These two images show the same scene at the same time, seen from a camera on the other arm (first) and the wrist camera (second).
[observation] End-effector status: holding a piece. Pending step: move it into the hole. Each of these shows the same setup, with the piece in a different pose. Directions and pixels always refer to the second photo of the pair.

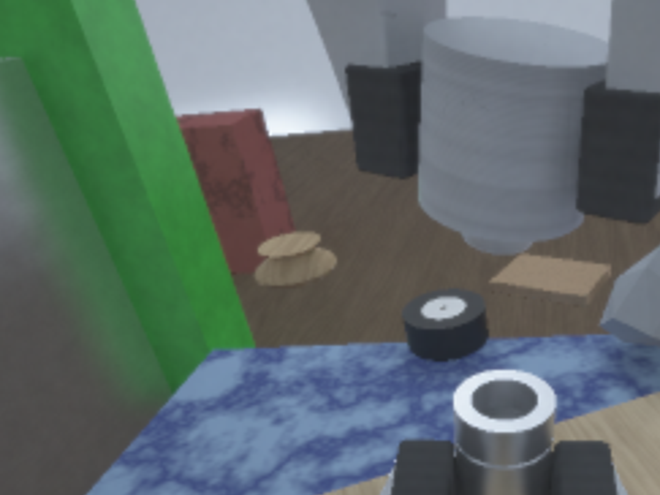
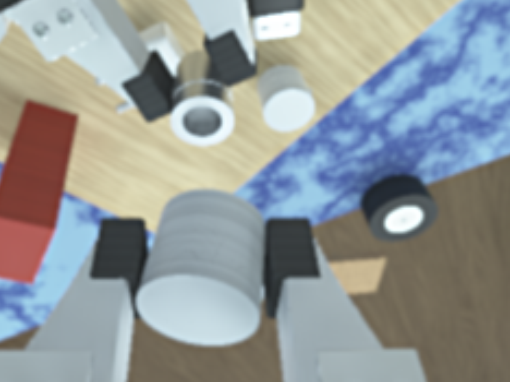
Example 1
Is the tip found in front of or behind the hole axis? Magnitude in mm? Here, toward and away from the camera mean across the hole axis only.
4 mm behind
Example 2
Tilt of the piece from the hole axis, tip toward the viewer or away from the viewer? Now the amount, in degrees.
2° away
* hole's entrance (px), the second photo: [202, 122]

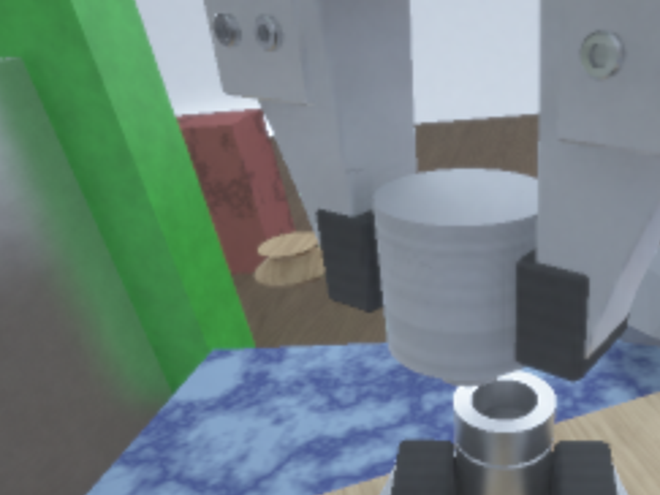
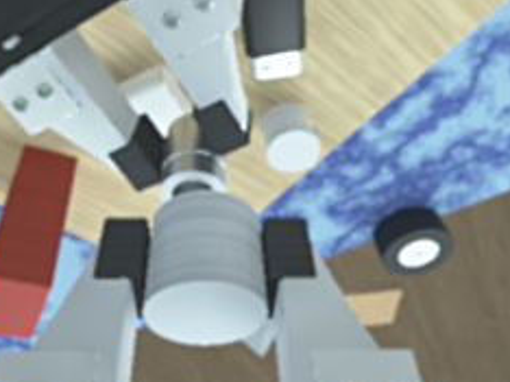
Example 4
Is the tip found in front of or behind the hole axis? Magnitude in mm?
5 mm in front
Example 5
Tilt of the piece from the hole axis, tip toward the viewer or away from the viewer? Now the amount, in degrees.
1° toward
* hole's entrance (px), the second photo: [193, 194]

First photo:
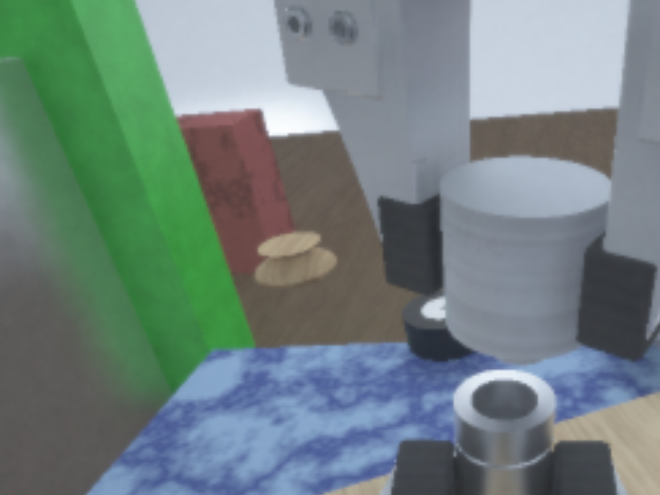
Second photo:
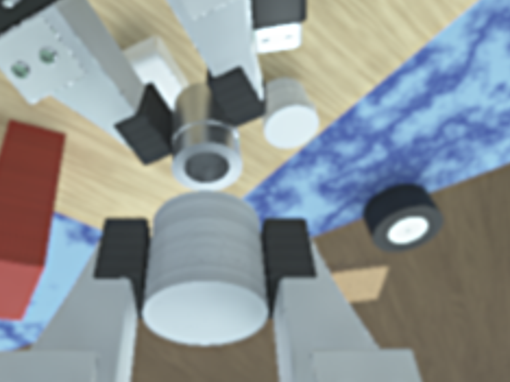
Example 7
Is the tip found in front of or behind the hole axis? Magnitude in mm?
5 mm behind
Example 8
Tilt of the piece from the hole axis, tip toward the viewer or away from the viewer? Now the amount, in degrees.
1° away
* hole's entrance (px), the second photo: [206, 168]

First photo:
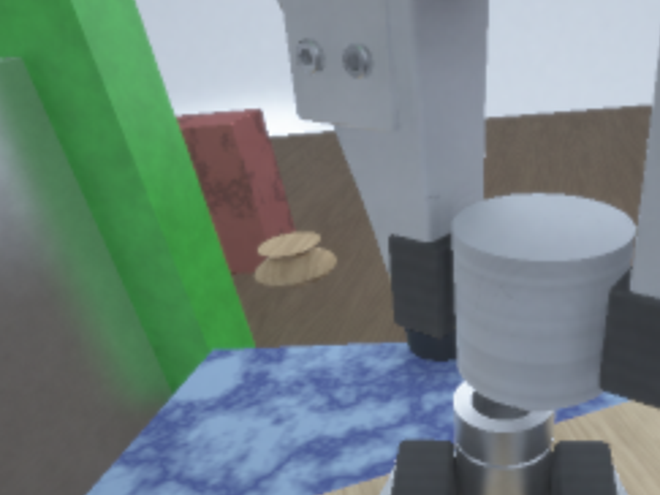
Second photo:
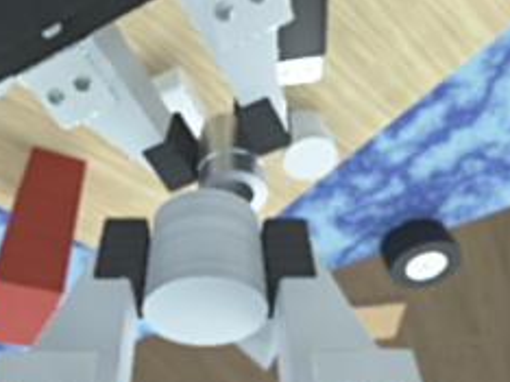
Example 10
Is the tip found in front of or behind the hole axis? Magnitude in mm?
1 mm in front
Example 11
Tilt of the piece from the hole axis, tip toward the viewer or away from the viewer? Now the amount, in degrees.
0°
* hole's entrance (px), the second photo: [232, 195]

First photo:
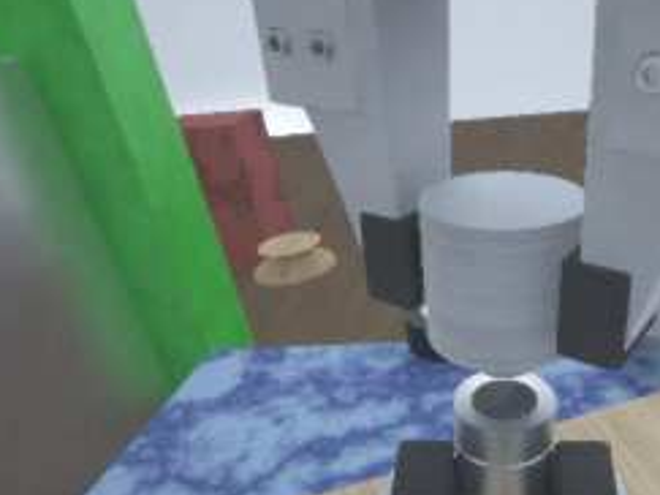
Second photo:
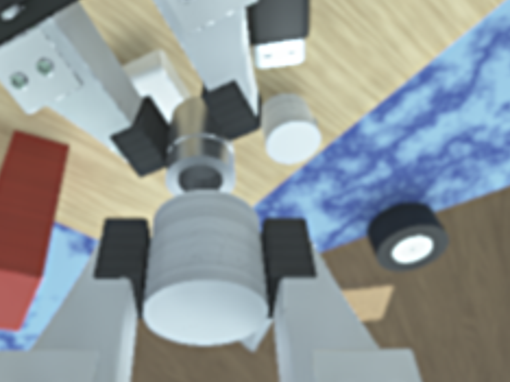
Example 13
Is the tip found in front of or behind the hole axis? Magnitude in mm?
2 mm behind
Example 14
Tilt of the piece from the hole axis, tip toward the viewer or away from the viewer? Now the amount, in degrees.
0°
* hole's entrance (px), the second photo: [200, 181]
